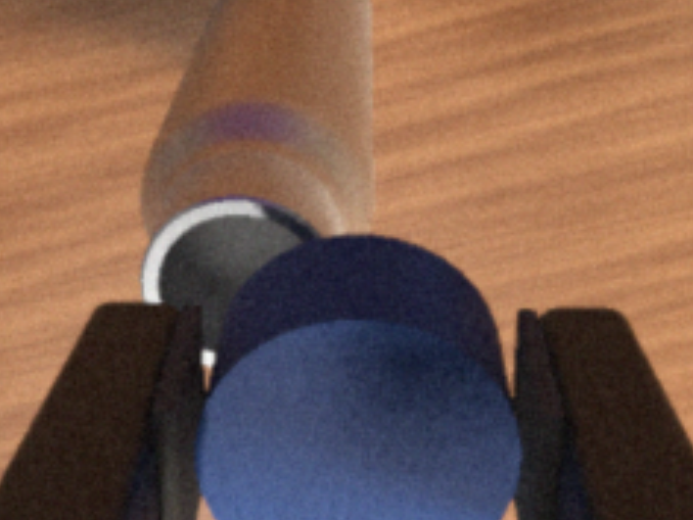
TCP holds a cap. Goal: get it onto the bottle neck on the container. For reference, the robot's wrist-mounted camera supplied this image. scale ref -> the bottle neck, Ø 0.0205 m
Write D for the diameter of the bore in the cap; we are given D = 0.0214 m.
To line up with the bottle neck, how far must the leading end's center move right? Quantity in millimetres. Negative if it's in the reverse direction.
-12.2
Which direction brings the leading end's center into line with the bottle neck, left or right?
left
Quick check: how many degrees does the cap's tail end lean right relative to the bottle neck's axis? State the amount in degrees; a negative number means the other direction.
0
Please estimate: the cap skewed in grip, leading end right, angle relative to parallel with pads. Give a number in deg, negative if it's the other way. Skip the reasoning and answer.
0
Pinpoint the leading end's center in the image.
[358, 358]
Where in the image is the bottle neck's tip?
[239, 288]
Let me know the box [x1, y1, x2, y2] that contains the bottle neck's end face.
[143, 202, 335, 369]
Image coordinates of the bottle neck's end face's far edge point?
[232, 370]
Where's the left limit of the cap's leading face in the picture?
[217, 344]
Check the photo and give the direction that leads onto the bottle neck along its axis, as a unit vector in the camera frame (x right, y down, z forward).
[0.01, -0.31, 0.95]
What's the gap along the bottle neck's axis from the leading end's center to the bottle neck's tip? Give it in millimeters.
11.7 mm
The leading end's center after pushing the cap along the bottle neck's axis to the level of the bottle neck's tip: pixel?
[359, 291]
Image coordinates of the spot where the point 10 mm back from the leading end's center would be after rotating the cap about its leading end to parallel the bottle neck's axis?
[358, 429]
